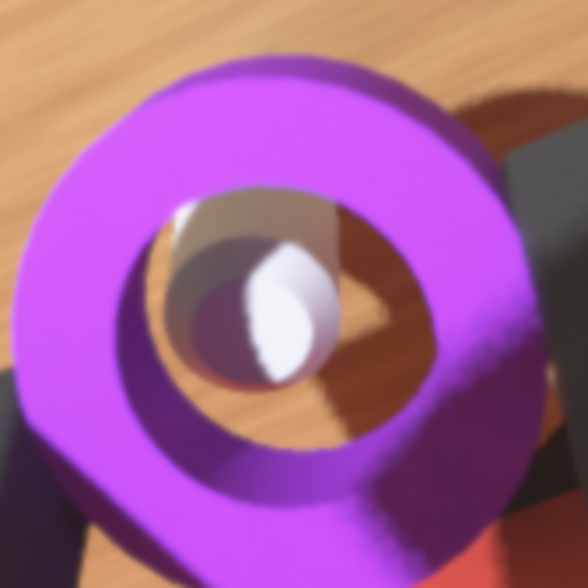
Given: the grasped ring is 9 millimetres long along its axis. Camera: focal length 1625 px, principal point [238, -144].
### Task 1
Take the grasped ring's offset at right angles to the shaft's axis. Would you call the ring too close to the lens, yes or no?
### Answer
Yes

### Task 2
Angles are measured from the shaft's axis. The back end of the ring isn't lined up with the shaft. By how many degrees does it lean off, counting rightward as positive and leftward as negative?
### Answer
-8°

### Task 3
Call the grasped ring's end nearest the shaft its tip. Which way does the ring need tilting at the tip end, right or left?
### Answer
Left

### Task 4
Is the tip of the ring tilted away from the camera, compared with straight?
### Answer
Yes

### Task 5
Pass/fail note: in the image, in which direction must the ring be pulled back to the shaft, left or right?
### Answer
Left

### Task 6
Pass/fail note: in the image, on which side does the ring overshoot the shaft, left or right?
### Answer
Right
